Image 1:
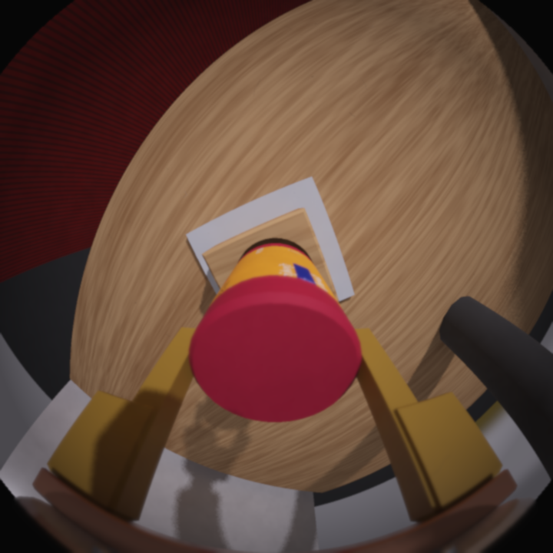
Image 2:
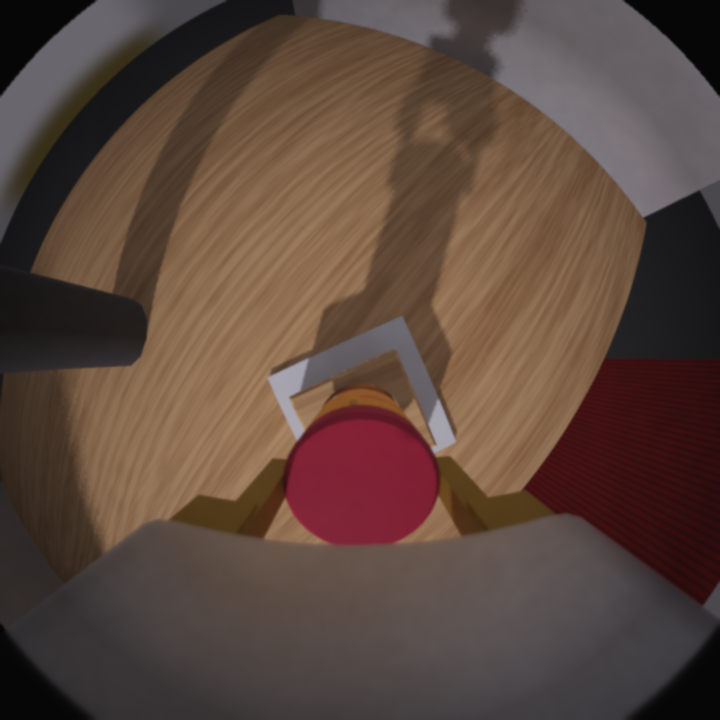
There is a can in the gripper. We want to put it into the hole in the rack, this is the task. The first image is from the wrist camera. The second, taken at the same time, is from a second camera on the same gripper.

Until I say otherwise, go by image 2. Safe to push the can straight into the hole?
Yes. It's lined up and straight, so push it straight in.
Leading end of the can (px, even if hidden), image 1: x=275, y=286
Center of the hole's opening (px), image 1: x=275, y=278
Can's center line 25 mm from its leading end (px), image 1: x=275, y=303
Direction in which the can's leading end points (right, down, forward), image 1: [0.00, -0.31, 0.95]
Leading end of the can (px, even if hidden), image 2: x=361, y=431
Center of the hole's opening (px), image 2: x=361, y=425
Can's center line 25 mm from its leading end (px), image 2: x=361, y=444
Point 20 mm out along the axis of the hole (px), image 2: x=361, y=433
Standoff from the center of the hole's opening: 0.0155 m
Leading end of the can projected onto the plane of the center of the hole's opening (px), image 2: x=361, y=425
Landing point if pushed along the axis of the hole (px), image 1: x=275, y=278
